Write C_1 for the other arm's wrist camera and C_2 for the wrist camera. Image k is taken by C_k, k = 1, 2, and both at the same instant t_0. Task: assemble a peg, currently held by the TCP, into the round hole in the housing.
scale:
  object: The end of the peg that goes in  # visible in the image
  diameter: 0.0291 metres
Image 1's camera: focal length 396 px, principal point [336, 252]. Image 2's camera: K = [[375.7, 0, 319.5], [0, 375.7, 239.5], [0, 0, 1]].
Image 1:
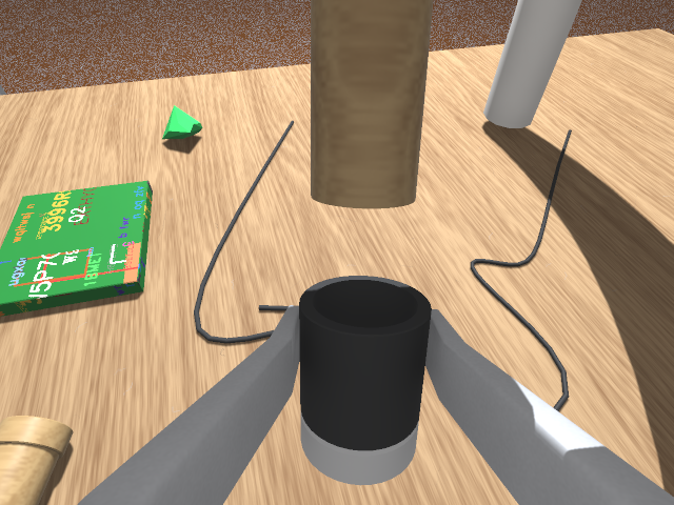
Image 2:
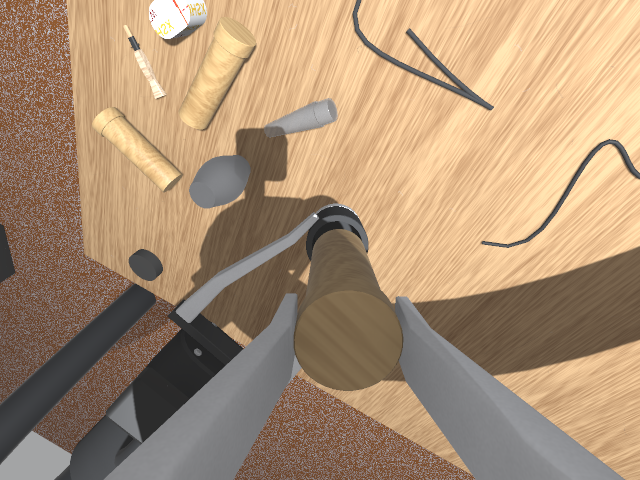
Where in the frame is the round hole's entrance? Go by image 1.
[364, 300]
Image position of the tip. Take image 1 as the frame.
[362, 196]
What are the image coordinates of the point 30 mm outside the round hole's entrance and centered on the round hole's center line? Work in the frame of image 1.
[369, 203]
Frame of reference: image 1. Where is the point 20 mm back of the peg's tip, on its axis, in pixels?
[366, 121]
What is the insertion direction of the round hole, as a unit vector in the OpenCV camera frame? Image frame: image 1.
[-0.02, 0.94, 0.34]
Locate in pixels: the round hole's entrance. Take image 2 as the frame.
[337, 245]
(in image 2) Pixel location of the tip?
[338, 255]
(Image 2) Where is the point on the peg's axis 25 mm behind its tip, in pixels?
[340, 269]
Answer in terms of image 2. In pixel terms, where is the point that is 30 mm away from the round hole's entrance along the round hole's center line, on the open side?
[338, 259]
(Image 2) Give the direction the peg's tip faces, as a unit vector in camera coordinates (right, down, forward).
[0.02, -0.23, 0.97]
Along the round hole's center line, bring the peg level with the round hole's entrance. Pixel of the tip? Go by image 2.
[337, 241]
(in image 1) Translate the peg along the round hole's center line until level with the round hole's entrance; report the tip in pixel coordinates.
[358, 297]
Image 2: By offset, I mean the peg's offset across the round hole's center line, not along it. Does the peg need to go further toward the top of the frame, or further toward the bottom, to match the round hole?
Further toward the bottom
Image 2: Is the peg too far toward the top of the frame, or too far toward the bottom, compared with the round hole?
Too far toward the top
